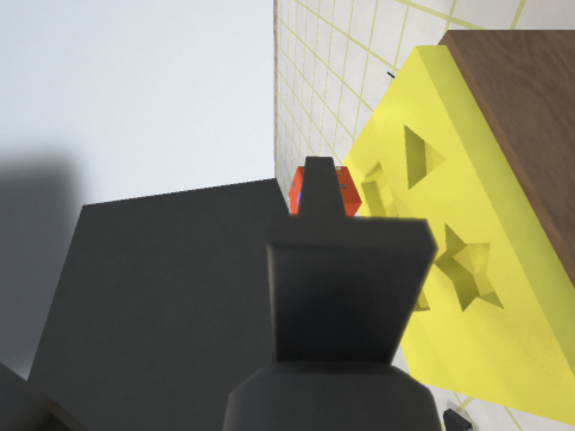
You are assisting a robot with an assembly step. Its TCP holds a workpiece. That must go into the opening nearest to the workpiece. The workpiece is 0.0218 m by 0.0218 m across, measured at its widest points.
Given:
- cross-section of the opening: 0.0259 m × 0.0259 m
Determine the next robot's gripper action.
Swing the workpiece's rear end 7° down in the image and 5° away from the camera, pivoting on its leading end. Twist it 16° clockwise, as seen from its rear end. Shift the workpiece 1.9 mm down in the image and 2.9 mm toward the camera. Then guide it straight in.

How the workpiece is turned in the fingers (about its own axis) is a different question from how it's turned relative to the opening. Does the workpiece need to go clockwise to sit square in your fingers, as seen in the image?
No

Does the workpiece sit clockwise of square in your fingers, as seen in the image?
Yes
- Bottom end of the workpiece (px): (347, 198)
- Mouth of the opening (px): (376, 197)
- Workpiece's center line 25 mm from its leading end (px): (297, 200)
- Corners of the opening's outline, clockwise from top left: (378, 161), (397, 213), (374, 230), (359, 184)
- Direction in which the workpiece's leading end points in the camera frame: [0.93, -0.02, 0.37]
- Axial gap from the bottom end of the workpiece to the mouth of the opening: 13.8 mm
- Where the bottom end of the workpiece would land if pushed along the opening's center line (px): (373, 193)
